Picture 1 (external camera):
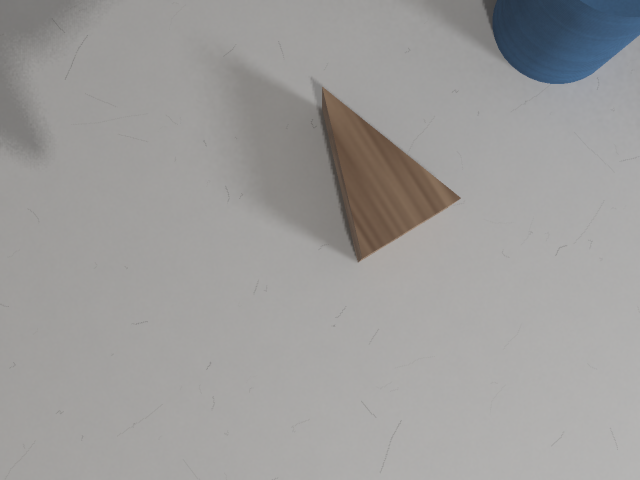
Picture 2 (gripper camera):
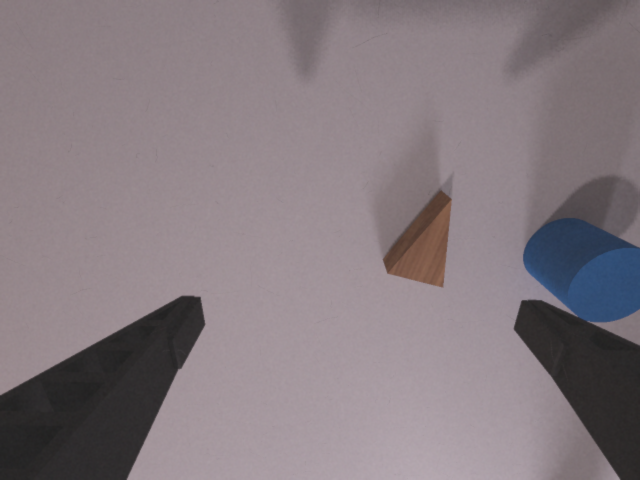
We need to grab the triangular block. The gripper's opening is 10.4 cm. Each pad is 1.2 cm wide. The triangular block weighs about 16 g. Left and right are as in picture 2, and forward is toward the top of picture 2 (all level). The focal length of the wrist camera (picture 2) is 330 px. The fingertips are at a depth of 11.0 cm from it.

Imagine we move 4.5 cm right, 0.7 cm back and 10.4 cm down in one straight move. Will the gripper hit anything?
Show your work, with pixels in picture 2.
Path of the gripper's tip: (358, 312) to (415, 223)
Height above the table: 12.7 cm to 2.3 cm
Nothing is in the way.
Answer: No

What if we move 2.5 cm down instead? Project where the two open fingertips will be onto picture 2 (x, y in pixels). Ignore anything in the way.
(225, 274) and (484, 276)

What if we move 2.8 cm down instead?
(227, 270) and (481, 272)
